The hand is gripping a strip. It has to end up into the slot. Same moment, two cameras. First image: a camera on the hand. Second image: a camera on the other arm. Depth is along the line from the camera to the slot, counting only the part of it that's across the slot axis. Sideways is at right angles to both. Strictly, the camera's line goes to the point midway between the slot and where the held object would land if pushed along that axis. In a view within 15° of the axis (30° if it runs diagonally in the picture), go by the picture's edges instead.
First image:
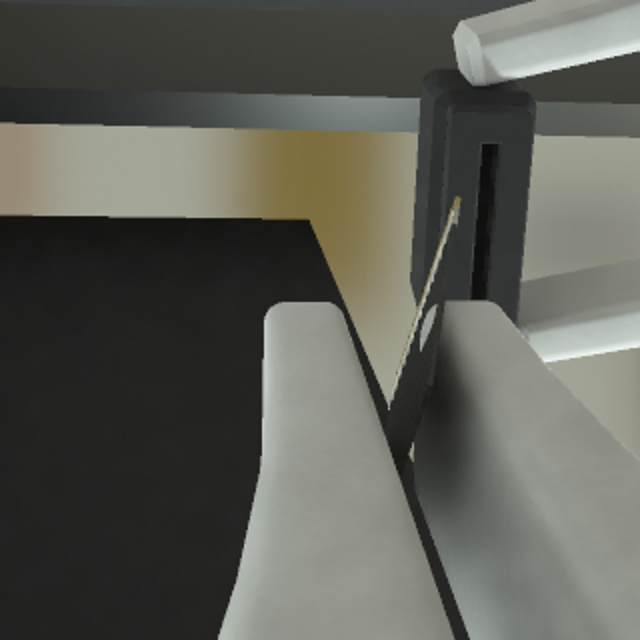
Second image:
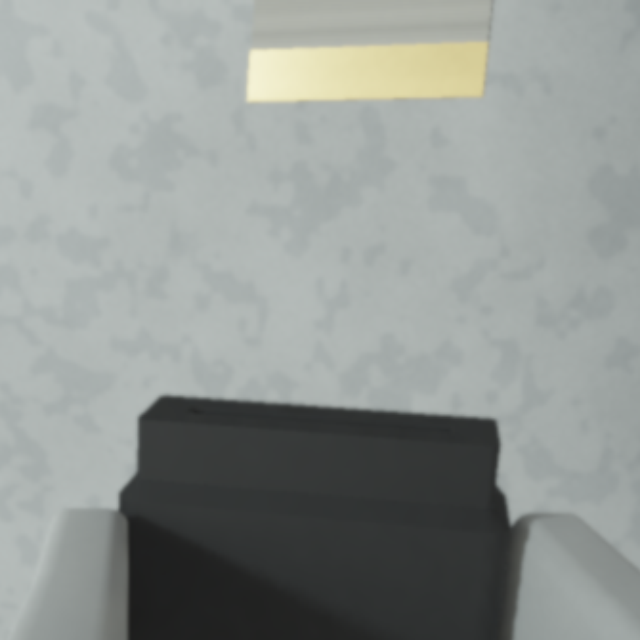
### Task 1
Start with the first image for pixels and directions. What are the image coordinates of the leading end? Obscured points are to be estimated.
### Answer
(427, 287)

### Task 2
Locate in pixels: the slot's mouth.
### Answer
(483, 231)

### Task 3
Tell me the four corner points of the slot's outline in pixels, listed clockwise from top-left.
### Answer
(482, 144), (498, 144), (485, 314), (469, 314)

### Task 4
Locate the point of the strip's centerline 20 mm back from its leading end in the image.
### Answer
(414, 357)

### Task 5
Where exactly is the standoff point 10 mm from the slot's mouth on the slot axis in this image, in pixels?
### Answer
(496, 255)

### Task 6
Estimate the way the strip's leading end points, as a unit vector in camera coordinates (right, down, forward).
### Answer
[0.19, -0.33, 0.92]

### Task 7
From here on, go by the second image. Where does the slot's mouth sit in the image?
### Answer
(319, 418)

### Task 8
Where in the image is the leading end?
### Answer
(361, 99)

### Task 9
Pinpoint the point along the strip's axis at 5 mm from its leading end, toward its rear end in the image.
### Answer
(366, 34)

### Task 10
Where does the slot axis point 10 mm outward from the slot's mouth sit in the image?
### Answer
(327, 295)

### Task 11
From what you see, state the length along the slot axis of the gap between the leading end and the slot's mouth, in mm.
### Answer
25

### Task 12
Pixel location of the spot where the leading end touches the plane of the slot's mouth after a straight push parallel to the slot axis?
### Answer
(339, 395)

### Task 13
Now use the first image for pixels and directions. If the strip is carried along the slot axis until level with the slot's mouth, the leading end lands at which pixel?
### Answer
(408, 222)

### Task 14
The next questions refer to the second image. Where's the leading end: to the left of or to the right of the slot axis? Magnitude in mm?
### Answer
2 mm right

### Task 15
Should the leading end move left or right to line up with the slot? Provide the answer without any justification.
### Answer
Left

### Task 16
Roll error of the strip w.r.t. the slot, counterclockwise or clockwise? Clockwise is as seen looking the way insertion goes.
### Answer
Clockwise

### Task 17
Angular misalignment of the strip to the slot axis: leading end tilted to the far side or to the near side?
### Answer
Near side

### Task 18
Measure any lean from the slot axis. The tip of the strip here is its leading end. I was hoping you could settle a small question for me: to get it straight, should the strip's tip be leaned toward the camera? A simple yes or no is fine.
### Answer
No

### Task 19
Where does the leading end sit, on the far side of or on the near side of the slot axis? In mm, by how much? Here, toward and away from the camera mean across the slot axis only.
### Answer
9 mm to the far side

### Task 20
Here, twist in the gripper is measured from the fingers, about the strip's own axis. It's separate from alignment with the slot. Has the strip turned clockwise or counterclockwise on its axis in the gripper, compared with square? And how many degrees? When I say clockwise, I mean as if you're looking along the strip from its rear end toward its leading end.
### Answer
14 deg clockwise
